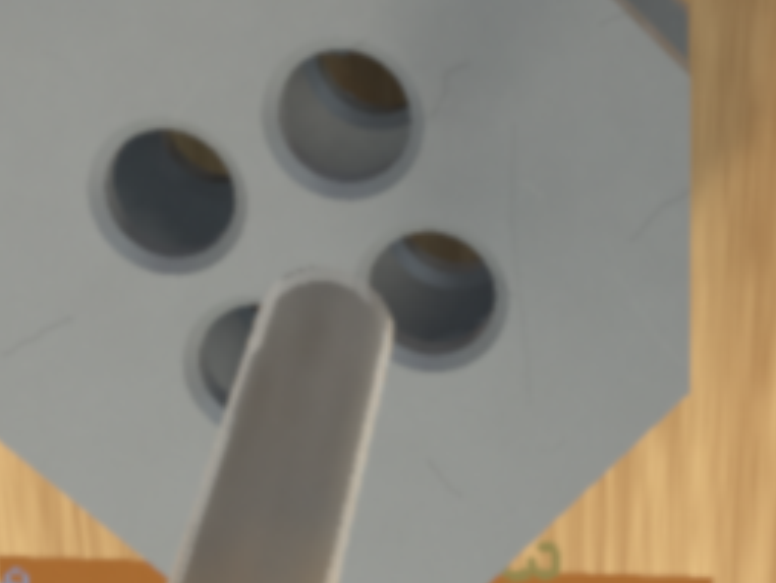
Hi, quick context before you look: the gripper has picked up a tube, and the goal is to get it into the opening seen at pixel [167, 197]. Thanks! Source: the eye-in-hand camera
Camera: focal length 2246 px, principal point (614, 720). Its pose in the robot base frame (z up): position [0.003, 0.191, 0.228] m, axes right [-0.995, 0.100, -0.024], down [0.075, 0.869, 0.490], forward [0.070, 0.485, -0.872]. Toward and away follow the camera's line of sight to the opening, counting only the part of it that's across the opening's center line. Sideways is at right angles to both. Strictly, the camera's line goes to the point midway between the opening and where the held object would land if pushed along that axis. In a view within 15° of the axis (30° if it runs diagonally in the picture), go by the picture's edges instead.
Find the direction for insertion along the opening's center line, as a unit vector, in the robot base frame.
[0.00, 0.00, -1.00]
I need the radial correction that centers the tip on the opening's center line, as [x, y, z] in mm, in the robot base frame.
[15.7, -5.3, 0.0]
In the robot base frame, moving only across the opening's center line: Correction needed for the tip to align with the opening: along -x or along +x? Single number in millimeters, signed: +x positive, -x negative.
16
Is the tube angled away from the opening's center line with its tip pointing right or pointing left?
Left
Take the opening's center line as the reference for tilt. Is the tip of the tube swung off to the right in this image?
No.
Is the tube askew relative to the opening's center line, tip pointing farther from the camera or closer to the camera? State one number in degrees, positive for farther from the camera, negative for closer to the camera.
-7
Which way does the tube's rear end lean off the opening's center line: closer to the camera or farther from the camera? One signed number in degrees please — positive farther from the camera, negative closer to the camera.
7
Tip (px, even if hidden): (327, 322)
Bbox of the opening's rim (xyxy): [101, 131, 233, 262]
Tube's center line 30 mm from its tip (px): (268, 533)
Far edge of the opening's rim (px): (139, 252)
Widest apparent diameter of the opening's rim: 138 px
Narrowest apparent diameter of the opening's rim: 124 px
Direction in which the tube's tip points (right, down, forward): [0.03, -0.61, 0.79]
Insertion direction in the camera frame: [0.02, -0.49, 0.87]
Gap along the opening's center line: 21 mm
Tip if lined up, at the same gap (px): (114, 274)
